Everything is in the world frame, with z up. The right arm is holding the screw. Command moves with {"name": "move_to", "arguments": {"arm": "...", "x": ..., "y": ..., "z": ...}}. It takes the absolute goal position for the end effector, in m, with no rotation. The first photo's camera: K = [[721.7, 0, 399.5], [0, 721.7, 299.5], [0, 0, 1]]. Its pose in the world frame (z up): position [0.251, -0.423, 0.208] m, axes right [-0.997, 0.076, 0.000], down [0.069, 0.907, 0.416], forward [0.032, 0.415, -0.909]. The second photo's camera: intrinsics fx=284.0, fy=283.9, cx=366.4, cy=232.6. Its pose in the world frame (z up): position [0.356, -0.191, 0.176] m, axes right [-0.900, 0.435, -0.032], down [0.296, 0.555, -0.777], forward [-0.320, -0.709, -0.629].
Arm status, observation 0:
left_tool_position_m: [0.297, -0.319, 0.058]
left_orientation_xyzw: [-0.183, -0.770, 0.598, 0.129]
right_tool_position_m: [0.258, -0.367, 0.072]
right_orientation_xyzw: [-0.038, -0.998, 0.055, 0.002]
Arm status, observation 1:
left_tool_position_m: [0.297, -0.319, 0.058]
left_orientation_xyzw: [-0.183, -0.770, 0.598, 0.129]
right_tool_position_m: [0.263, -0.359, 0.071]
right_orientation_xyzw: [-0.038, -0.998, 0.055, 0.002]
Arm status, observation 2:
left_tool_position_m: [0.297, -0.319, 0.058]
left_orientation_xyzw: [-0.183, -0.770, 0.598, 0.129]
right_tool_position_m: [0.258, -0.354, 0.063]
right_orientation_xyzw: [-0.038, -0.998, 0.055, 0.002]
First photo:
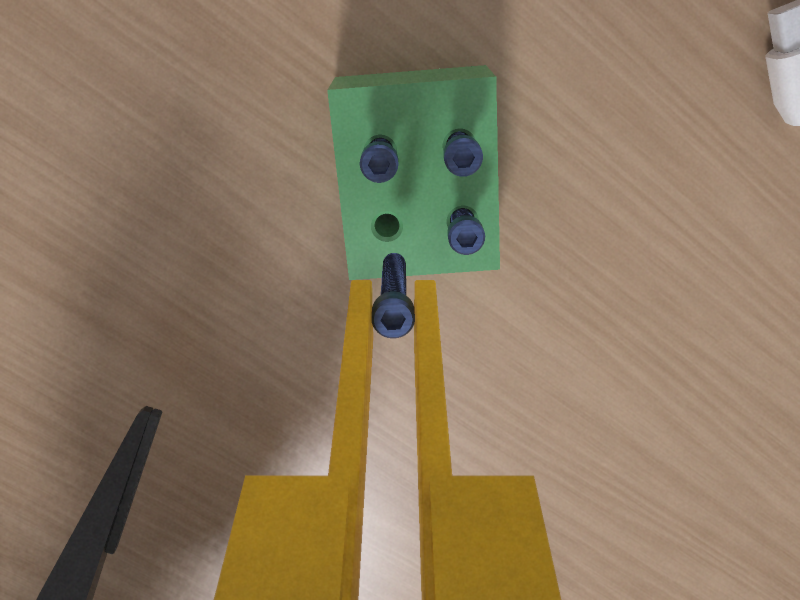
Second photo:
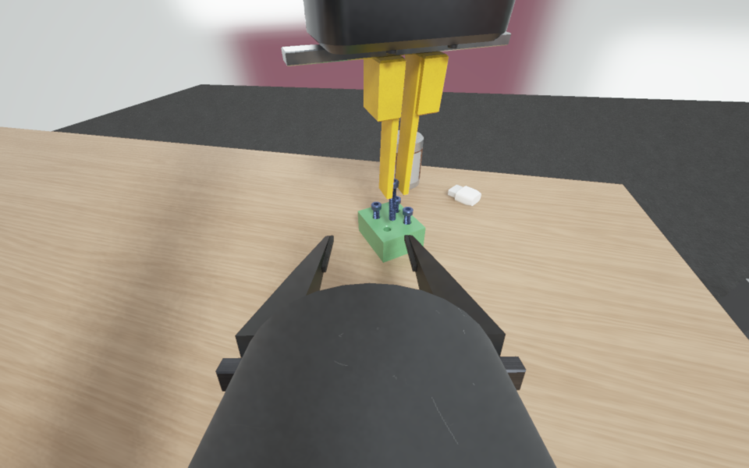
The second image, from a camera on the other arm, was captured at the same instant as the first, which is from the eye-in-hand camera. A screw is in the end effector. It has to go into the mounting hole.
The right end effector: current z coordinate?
0.063 m
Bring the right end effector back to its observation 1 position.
{"name": "move_to", "arguments": {"arm": "right", "x": 0.263, "y": -0.359, "z": 0.071}}
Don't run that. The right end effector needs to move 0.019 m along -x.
{"name": "move_to", "arguments": {"arm": "right", "x": 0.239, "y": -0.354, "z": 0.063}}
